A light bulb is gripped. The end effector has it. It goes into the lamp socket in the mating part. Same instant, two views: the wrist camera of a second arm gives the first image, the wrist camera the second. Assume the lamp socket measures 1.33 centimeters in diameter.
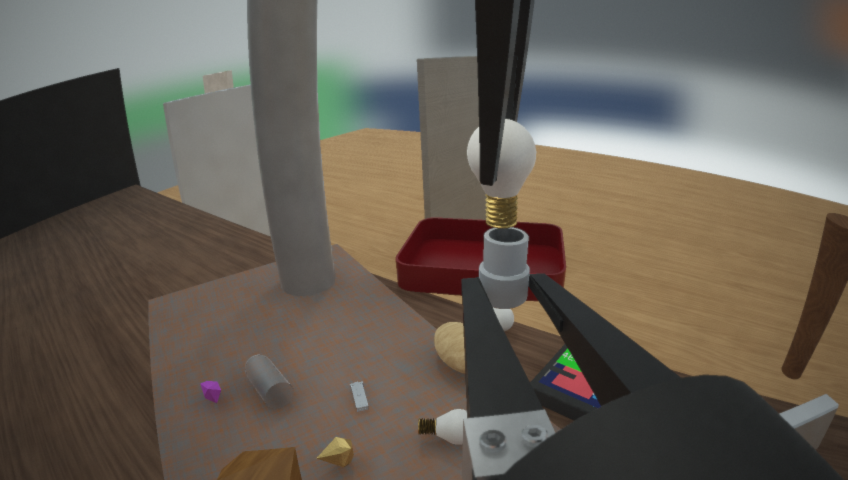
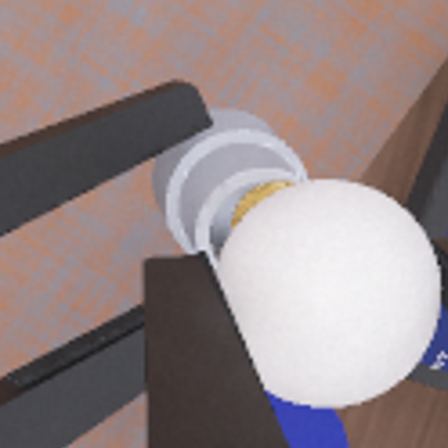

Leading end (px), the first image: (501, 222)
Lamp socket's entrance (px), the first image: (506, 235)
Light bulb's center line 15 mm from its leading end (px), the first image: (501, 184)
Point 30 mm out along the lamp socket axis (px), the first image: (509, 156)
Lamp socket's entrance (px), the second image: (261, 232)
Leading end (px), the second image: (276, 225)
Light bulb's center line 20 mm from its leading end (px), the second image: (313, 274)
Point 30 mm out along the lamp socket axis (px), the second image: (322, 316)
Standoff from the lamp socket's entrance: 4.3 mm
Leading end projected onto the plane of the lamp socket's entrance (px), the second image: (268, 214)
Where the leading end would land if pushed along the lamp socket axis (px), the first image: (501, 233)
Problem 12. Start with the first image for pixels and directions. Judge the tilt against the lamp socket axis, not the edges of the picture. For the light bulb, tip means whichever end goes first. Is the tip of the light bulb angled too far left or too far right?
Too far right
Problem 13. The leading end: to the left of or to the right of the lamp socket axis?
Left
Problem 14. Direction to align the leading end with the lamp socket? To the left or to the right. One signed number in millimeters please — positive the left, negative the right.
-2.1
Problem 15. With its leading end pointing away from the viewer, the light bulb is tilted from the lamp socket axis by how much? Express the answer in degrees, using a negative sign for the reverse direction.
1.1
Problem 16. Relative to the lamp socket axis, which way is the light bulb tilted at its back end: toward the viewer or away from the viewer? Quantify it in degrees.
Toward, 1.1°
